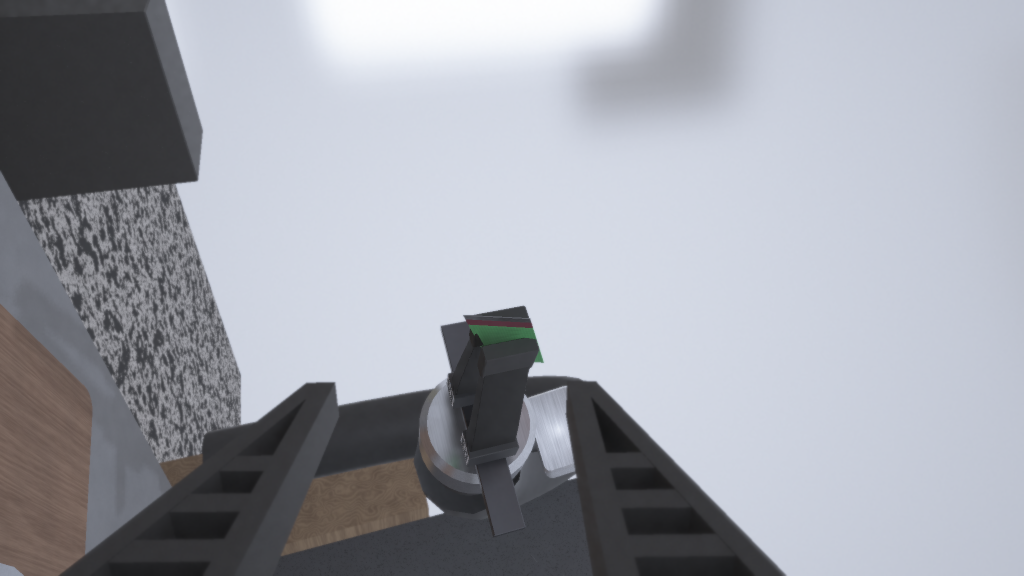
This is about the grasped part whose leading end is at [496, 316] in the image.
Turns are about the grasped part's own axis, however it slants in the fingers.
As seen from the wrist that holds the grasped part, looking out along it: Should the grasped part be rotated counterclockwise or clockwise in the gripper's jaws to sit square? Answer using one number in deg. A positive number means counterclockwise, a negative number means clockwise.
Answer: -23
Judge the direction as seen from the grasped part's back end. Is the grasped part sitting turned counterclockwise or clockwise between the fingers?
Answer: Counterclockwise
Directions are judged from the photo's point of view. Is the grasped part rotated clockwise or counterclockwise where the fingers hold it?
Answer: Clockwise
